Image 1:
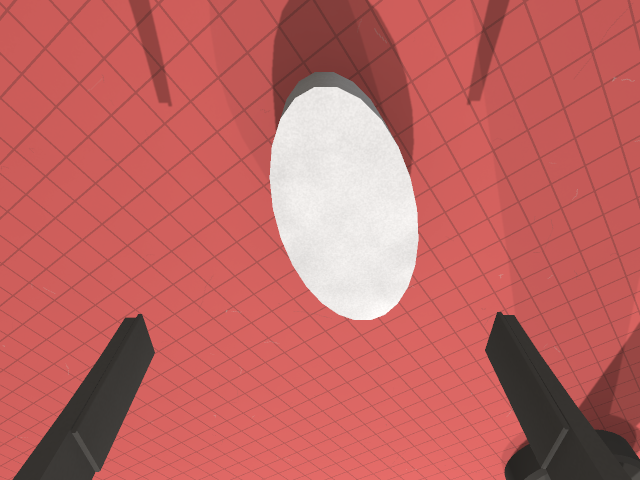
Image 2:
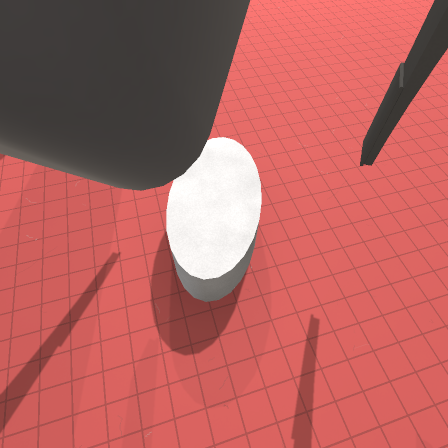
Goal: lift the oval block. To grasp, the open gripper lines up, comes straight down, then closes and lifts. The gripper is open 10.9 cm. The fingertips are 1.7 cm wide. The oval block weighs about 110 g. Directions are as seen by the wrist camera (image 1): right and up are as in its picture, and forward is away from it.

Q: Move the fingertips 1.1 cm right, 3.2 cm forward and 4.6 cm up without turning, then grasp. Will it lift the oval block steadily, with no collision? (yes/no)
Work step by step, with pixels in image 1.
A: Open fingertips: (211, 199) and (481, 198)
Their height above the table: 1.4 cm
Way in: clear.
The fingers overlap it by 1.5 cm from their tips.
Width at the pads: 5.3 cm
Once gripped, the pads press on it about 5° from head-on.
Weight: about 110 g
Center of mass: (345, 206), 0.3 cm horizontally from the middle of where it's gripped
The pads can hold that.
Answer: yes

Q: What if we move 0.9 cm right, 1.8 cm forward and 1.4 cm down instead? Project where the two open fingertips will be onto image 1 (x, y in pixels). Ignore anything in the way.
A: (196, 360) and (494, 358)

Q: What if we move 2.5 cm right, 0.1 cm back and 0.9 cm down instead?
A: (227, 362) and (570, 360)

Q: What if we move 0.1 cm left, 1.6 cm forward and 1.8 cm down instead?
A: (166, 371) and (467, 369)

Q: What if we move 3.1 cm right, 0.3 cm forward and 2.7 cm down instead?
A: (248, 413) and (580, 411)

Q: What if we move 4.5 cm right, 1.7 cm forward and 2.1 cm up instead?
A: (293, 263) and (592, 261)

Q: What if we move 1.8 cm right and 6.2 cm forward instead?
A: (243, 302) and (469, 300)

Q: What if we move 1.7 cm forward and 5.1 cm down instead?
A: (169, 462) and (469, 460)
